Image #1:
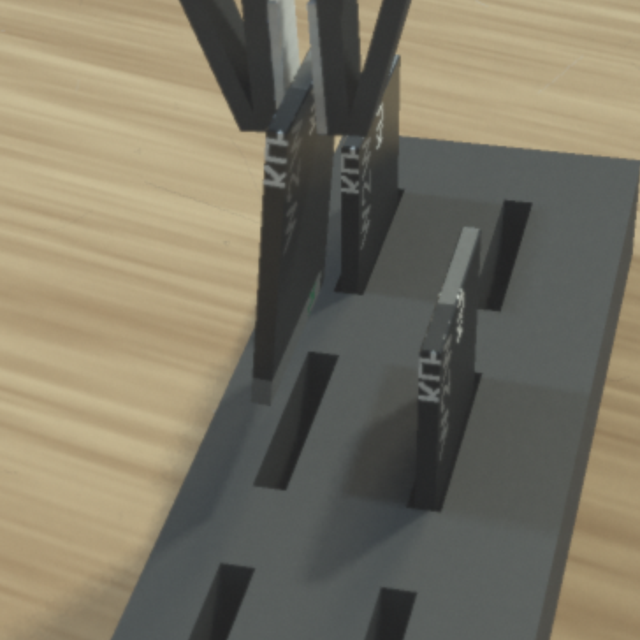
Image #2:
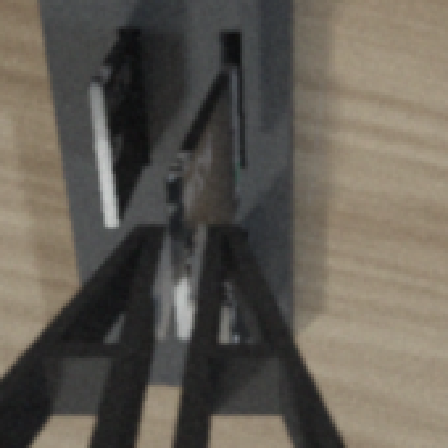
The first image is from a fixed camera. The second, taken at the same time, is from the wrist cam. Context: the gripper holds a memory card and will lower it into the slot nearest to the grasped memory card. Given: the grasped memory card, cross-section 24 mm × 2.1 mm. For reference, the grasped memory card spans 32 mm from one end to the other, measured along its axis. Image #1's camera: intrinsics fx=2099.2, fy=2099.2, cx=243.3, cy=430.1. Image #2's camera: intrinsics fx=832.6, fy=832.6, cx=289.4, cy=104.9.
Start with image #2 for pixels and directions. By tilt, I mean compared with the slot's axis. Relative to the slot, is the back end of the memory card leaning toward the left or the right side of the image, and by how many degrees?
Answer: Toward the left side, 4 degrees
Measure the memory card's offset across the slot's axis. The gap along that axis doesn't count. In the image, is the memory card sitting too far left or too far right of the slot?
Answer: Right
